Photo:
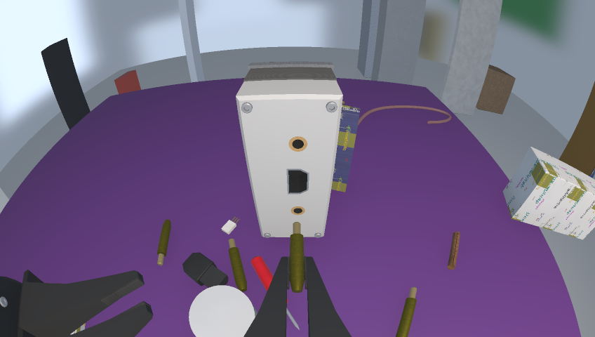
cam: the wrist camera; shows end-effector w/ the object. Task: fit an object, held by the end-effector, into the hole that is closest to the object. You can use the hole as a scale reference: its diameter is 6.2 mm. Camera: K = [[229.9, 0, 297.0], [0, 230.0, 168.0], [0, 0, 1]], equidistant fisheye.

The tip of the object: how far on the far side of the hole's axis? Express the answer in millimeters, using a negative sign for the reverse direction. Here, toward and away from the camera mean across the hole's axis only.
6.6
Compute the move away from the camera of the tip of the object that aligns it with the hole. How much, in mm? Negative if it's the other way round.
-6.6
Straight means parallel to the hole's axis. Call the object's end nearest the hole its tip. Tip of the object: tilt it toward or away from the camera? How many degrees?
Away, 3°
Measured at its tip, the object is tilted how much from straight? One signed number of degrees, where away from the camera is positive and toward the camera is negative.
-3°
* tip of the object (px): [296, 223]
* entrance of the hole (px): [297, 210]
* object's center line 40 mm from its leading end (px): [297, 276]
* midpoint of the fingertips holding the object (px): [296, 258]
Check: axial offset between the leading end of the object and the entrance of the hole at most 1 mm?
no
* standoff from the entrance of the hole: 6.1 mm
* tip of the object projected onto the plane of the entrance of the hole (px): [296, 216]
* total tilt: 3 degrees
